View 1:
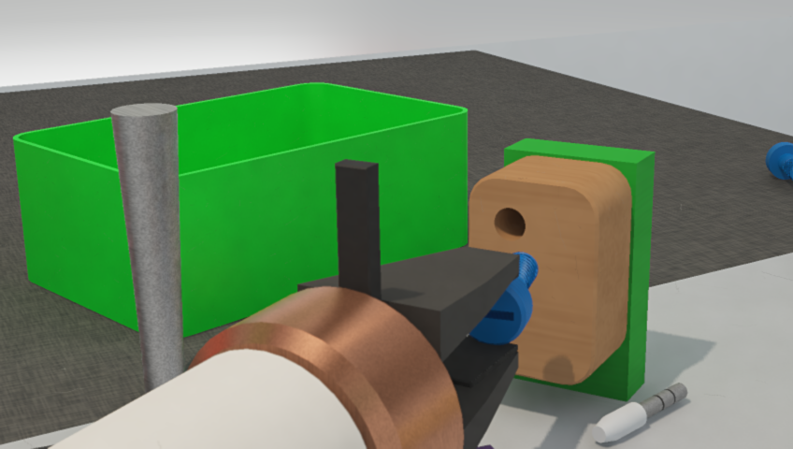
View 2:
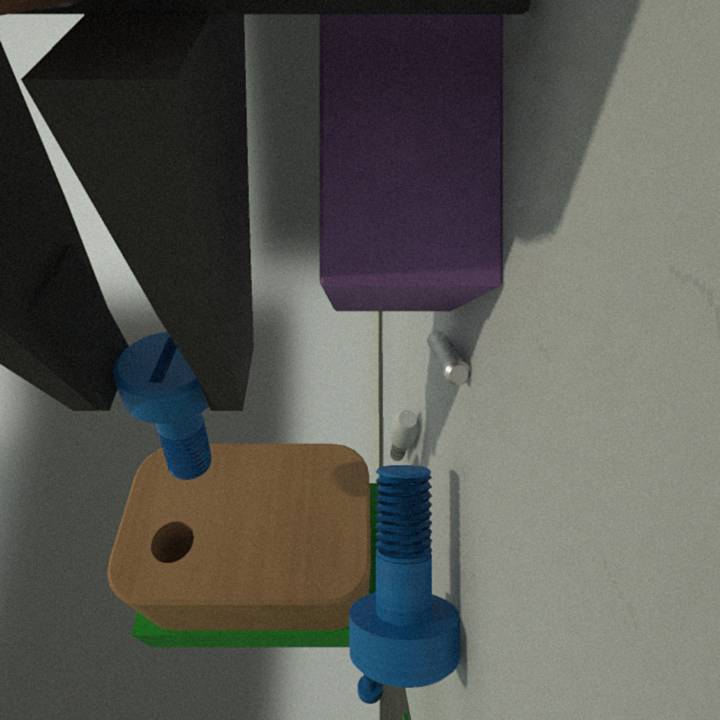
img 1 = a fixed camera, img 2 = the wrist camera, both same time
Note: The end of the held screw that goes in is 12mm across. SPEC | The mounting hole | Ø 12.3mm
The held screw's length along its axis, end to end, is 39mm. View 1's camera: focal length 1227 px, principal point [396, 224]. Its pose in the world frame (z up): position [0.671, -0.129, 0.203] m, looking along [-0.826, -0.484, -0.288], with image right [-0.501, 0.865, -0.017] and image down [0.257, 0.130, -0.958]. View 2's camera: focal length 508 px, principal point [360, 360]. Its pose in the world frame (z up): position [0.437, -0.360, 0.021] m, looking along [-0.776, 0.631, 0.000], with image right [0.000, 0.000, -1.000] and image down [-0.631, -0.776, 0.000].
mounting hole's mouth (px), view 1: [509, 224]
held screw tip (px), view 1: [522, 267]
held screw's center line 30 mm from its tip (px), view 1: [497, 302]
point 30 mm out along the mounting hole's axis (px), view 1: [472, 247]
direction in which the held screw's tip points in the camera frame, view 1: [0.35, -0.34, 0.87]
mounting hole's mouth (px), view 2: [172, 541]
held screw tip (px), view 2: [190, 463]
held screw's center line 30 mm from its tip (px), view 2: [172, 387]
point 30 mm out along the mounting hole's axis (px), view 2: [137, 499]
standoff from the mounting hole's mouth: 21.0 mm
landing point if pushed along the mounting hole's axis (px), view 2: [207, 495]
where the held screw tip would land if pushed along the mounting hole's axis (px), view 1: [546, 250]
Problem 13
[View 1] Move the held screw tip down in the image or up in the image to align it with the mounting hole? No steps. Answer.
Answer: up
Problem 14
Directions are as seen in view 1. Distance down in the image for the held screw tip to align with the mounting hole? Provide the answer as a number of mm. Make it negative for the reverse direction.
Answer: -7.4
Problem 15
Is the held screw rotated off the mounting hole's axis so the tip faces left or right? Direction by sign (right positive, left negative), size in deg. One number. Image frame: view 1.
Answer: -9.6
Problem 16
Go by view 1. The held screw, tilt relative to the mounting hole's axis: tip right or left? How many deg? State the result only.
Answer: left, 9.6 degrees
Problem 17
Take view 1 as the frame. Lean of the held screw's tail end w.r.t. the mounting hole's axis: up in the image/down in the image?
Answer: down
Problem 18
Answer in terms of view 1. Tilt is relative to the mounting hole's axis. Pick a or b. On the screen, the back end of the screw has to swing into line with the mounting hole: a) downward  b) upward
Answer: b
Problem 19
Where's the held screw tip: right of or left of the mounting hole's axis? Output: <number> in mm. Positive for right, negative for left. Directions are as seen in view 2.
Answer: 7.7
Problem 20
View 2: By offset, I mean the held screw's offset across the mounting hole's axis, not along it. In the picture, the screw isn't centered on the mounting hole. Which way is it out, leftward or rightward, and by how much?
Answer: Rightward, 7.7 mm
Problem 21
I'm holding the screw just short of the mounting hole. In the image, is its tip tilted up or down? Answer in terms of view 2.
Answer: Down
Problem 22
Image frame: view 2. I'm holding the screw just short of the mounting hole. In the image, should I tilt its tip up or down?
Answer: Up
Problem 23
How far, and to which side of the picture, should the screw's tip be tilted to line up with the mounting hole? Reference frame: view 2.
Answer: 4.2° to the right
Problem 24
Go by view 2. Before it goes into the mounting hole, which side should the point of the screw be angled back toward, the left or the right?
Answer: It should be angled back toward the right.
